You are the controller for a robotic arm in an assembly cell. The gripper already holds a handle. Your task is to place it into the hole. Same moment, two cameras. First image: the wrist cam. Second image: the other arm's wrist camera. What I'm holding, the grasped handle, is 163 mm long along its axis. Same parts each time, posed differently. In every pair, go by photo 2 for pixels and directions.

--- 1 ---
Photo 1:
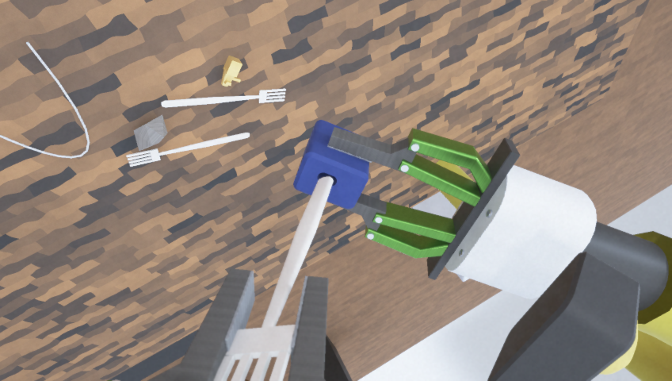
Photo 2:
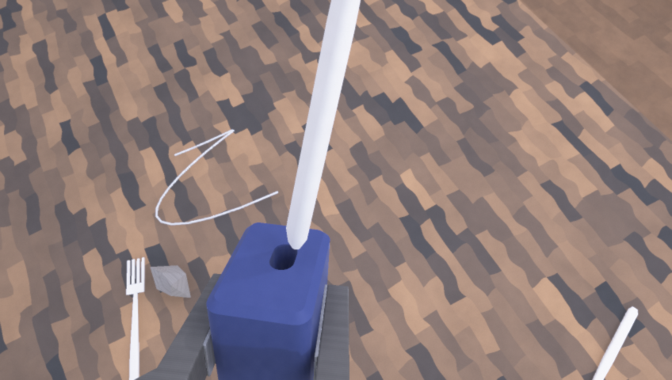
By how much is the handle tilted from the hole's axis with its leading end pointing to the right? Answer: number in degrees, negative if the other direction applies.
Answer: -9.7
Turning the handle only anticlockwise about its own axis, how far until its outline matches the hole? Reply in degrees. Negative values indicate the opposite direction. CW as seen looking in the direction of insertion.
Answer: -35.1
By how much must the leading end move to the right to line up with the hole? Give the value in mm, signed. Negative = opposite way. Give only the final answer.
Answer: -3.1
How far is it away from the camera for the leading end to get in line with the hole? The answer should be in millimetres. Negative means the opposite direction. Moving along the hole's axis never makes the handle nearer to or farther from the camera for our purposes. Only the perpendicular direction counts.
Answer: -0.2
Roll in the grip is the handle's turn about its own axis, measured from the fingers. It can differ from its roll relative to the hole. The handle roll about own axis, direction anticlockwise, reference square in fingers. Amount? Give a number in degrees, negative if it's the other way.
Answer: 16.4
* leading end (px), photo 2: (294, 244)
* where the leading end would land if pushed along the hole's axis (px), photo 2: (294, 255)

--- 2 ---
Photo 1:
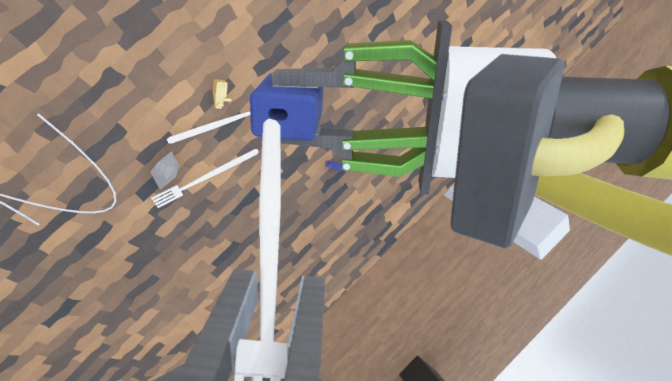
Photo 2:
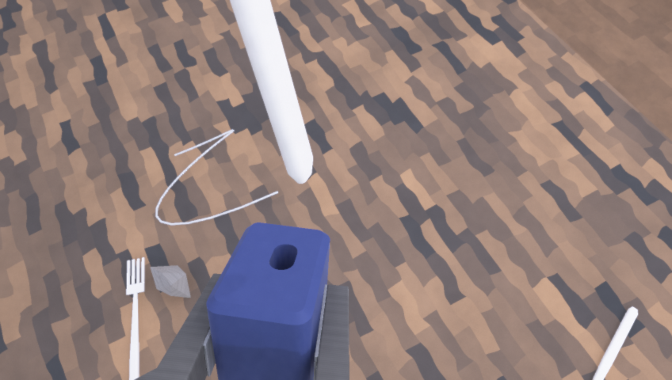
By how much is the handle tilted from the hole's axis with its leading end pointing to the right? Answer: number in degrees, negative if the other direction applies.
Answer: 14.5
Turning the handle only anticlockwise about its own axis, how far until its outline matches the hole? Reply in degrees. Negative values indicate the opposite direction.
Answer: 17.7
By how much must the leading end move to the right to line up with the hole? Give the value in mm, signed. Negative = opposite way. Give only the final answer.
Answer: -5.7
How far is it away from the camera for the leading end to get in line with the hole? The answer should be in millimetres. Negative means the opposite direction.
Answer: 4.1
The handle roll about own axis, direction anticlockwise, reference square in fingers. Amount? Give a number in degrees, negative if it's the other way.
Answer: -18.9
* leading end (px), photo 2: (304, 177)
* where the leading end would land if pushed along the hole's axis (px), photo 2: (302, 265)

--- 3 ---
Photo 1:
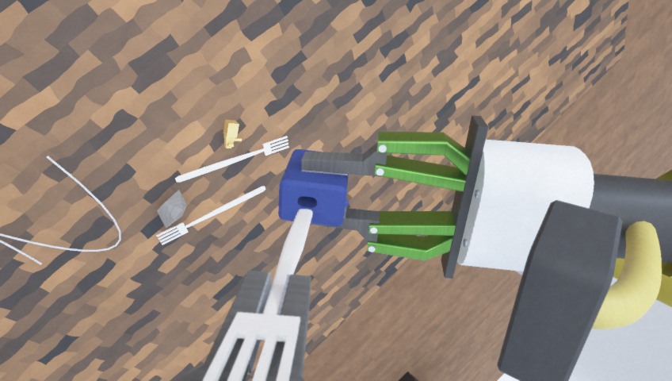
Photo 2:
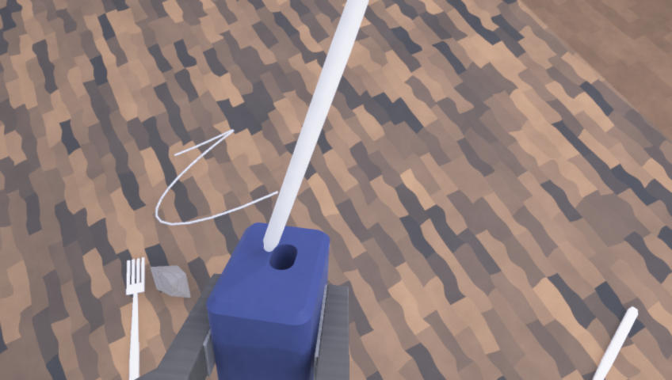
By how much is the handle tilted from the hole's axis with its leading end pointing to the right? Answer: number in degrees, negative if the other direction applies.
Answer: -16.1
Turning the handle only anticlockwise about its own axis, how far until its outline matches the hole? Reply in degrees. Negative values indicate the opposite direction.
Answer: -2.0
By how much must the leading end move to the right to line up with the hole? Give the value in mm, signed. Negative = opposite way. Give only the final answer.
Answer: 4.2
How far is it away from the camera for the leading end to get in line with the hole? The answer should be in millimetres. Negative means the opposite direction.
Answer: -1.3
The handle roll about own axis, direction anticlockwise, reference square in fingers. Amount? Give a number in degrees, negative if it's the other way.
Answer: 0.3
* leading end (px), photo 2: (269, 245)
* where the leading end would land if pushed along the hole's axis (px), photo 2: (269, 254)
